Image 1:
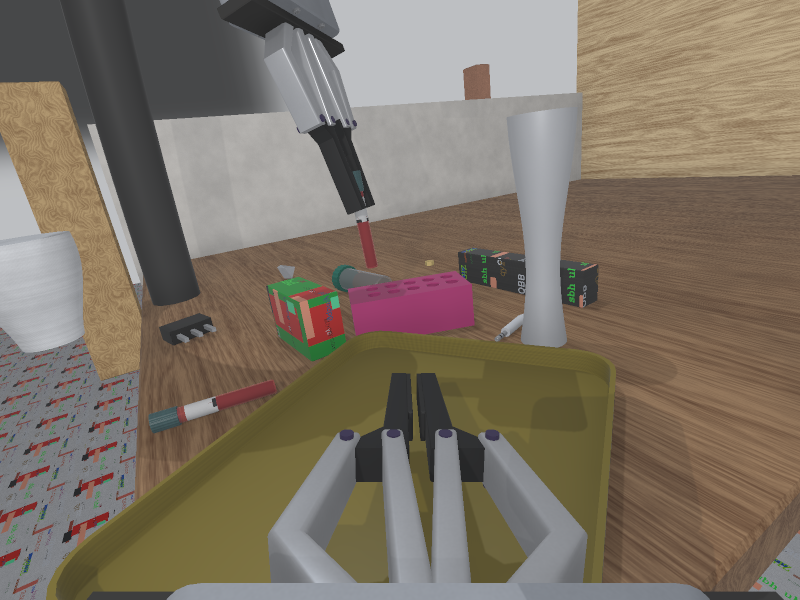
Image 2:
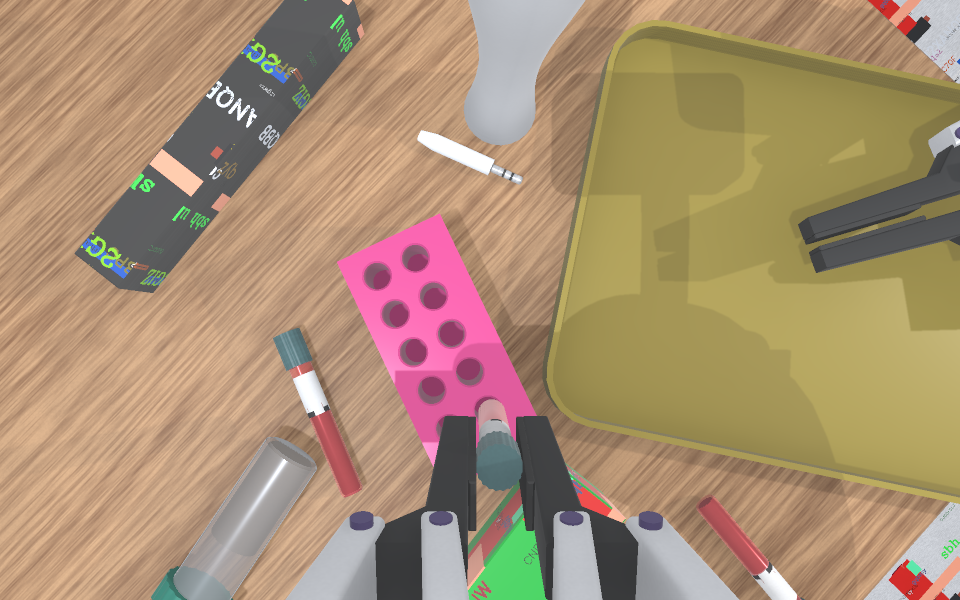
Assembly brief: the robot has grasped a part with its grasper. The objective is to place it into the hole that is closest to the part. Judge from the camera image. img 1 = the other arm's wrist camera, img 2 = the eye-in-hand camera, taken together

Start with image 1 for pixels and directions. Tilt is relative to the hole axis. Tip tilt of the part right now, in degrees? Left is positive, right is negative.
-3.5°
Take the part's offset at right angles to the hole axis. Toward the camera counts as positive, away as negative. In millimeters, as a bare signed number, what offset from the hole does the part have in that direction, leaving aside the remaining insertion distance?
1
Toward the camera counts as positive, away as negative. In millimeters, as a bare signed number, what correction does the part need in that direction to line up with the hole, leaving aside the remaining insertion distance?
-1
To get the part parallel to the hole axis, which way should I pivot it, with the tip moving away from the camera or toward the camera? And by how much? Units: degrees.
away, 2.9°
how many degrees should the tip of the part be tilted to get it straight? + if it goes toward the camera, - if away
-2.9°
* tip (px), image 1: x=372, y=267
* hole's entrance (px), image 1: x=374, y=294
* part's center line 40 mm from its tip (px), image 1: x=361, y=213
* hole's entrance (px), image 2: x=487, y=410
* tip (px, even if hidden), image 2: x=491, y=412
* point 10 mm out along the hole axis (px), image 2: x=489, y=413
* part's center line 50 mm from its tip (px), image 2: x=496, y=447
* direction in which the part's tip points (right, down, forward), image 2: [0.00, -0.02, 1.00]
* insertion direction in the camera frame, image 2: [-0.02, 0.06, 1.00]
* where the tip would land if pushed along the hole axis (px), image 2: x=488, y=405
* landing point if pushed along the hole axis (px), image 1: x=376, y=294
